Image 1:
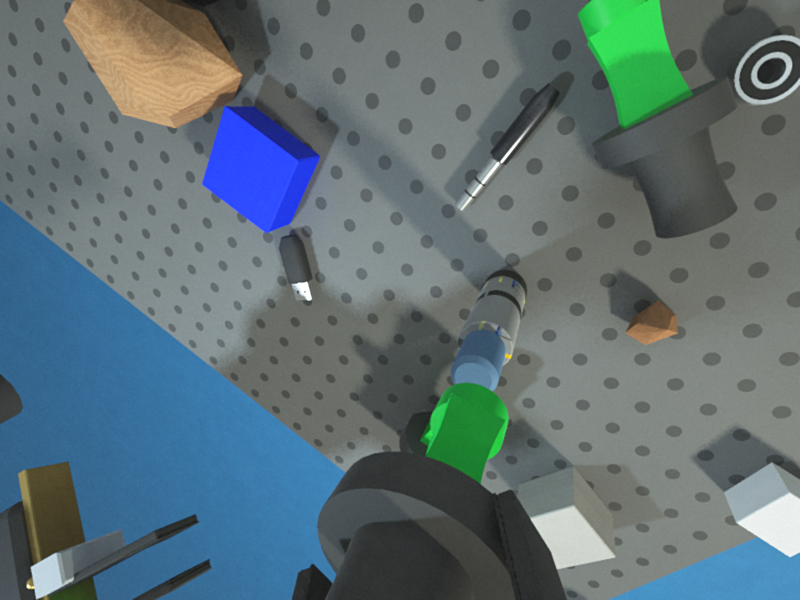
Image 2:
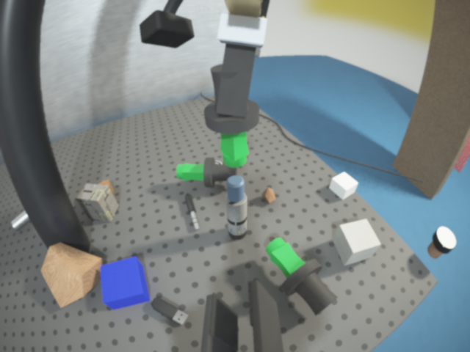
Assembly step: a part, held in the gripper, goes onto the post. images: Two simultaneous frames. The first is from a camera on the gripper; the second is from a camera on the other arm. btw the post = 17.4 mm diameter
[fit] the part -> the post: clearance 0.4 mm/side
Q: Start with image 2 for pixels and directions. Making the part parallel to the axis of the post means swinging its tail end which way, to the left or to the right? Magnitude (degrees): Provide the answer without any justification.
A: right, 0.8°
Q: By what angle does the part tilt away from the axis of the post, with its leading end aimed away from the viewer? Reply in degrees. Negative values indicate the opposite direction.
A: 2.8
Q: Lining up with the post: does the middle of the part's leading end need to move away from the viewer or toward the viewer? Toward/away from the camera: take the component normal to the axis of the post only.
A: toward
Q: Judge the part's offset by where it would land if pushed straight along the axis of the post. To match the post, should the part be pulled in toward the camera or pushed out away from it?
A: Pulled in
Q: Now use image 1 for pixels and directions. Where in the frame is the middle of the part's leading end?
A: (473, 411)
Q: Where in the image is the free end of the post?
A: (472, 379)
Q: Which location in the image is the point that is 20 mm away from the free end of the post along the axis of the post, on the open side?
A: (460, 413)
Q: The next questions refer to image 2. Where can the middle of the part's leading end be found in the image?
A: (234, 160)
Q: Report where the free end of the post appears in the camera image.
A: (235, 180)
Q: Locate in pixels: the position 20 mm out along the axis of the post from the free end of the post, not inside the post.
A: (234, 163)
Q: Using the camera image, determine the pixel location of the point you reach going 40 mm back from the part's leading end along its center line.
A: (232, 122)
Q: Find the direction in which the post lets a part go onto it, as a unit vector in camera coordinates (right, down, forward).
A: [0.04, 0.76, 0.65]
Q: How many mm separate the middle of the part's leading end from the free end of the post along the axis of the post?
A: 20 mm
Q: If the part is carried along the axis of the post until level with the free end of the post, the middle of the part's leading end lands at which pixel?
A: (235, 176)
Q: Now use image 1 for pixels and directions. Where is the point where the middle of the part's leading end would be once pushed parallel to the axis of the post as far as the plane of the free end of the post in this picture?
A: (484, 375)
